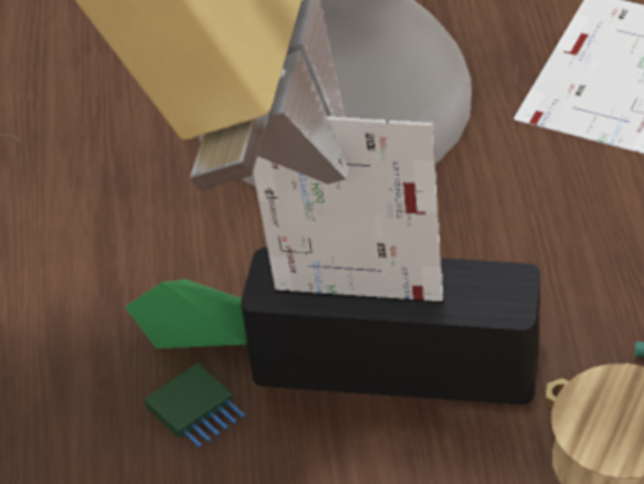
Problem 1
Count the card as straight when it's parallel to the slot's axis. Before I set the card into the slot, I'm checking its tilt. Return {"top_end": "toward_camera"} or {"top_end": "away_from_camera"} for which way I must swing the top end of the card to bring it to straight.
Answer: {"top_end": "away_from_camera"}

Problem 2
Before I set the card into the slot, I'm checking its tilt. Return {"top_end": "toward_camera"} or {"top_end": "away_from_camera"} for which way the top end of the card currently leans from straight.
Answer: {"top_end": "toward_camera"}

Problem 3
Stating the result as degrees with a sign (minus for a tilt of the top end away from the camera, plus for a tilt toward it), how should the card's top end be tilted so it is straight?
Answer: -8°
